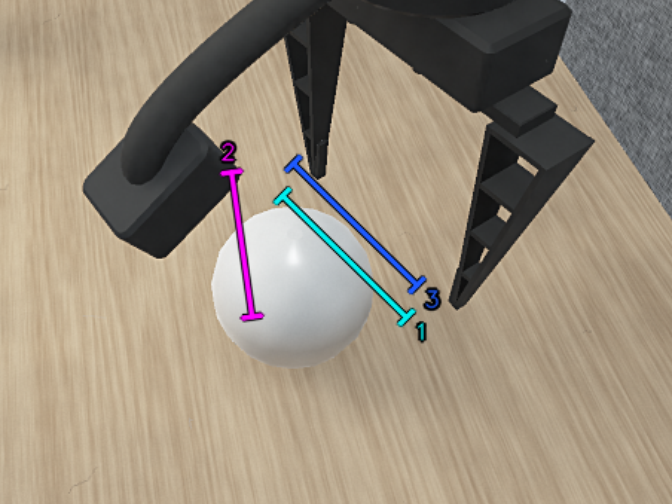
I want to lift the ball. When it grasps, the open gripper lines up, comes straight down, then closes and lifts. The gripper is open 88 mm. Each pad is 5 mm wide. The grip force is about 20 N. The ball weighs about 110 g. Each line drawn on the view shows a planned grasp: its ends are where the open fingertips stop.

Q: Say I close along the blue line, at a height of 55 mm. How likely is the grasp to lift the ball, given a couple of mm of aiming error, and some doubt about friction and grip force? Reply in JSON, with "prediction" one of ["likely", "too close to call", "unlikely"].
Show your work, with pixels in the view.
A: Open fingertips: [293, 163] and [417, 285]
Way in: clear.
Between the pads: nothing. They close 1 mm to the side of it.
Answer: {"prediction": "unlikely"}
